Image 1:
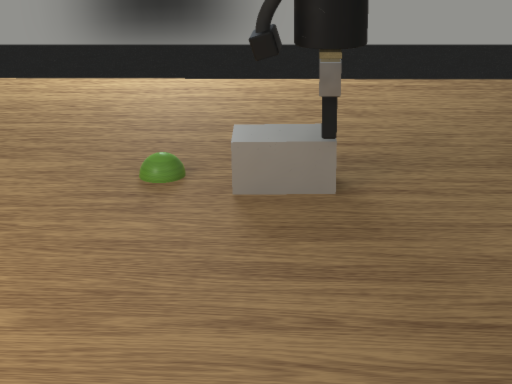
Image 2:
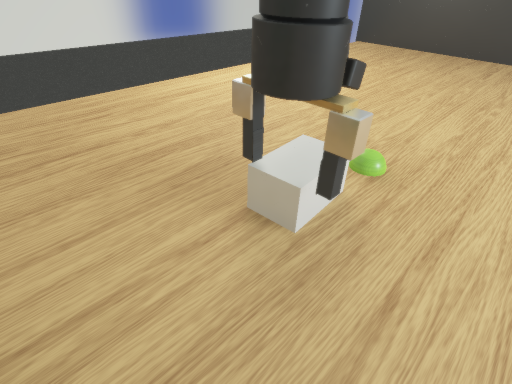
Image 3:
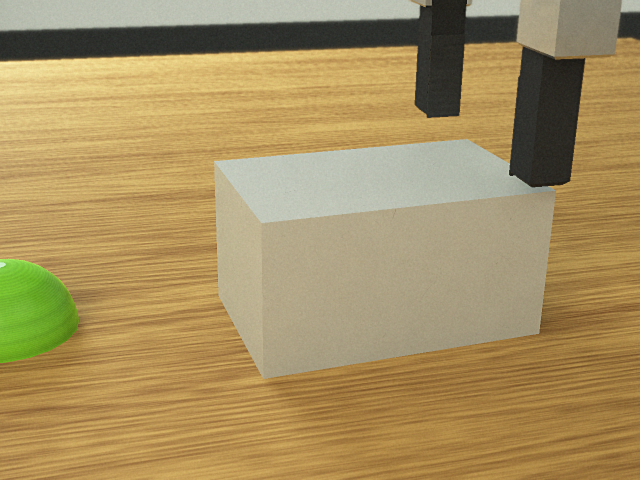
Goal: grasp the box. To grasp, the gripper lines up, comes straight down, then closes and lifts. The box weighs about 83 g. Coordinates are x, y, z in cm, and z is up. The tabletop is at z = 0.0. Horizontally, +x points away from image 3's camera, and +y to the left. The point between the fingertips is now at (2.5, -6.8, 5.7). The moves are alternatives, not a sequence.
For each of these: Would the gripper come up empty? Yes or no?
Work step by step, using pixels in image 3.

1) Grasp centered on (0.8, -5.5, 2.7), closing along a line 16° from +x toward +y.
Open fingertips: (410, 202) and (492, 278)
Their height above the table: 2.7 cm
Way in: clear.
The fingers overlap it by 2.6 cm from their tips.
Width at the pads: 6.2 cm
Once gripped, the pads press on it head-on.
Weight: about 83 g
Center of mass: (375, 246), 2.8 cm horizontally from the middle of where it's gripped
The pads can hold that.
Answer: No

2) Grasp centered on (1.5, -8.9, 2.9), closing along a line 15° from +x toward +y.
Open fingertips: (493, 192) and (588, 265)
Their height above the table: 2.9 cm
Way in: clear.
Between the pads: nothing. They close 0.3 cm to the side of it.
Answer: Yes
